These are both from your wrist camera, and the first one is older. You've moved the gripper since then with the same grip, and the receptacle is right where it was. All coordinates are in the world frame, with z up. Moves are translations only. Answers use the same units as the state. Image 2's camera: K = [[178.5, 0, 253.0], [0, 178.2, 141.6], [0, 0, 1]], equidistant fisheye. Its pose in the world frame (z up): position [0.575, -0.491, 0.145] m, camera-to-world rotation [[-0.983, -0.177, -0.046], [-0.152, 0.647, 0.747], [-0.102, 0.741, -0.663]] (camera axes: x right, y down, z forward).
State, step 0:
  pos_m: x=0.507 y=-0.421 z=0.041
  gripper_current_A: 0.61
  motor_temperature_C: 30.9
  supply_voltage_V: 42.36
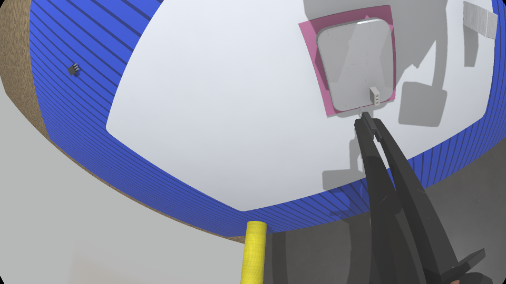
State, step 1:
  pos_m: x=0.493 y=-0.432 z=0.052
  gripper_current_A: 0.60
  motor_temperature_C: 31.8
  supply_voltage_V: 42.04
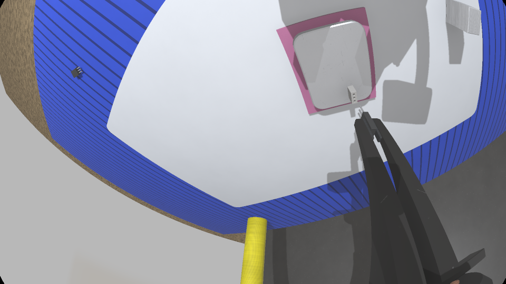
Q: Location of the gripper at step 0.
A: x=0.507 y=-0.421 z=0.041

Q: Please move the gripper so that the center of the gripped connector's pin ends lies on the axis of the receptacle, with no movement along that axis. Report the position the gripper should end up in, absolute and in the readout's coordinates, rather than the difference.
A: x=0.492 y=-0.433 z=0.052
